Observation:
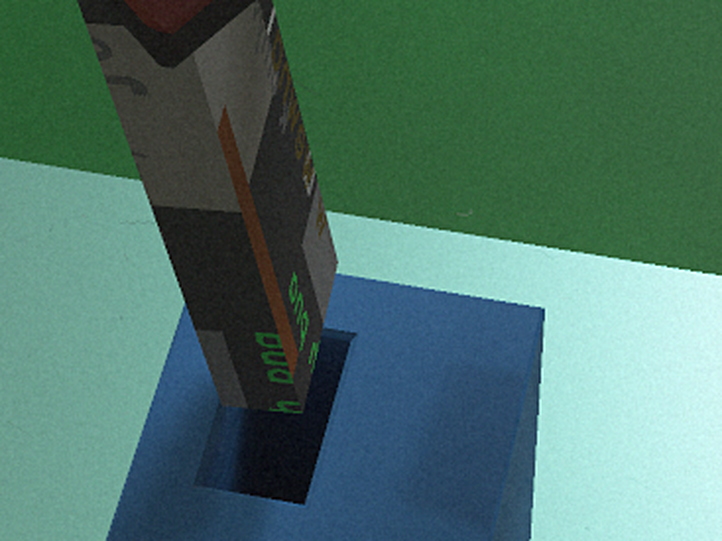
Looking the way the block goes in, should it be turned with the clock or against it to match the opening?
With it

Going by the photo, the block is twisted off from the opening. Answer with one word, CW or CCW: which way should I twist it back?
CW

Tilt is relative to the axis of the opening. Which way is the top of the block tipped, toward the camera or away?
toward

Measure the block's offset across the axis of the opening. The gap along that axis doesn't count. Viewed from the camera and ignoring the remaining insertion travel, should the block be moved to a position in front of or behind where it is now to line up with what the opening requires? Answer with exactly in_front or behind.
in_front

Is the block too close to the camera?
No.

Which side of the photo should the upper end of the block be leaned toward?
The right.

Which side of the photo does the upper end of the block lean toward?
The left.

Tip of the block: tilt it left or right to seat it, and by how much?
Left by 6°

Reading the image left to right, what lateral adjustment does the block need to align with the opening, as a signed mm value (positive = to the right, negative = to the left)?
-1 mm

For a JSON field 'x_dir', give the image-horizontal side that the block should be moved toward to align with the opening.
left

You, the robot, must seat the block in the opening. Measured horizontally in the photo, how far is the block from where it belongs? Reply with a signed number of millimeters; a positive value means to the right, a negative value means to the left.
+1 mm
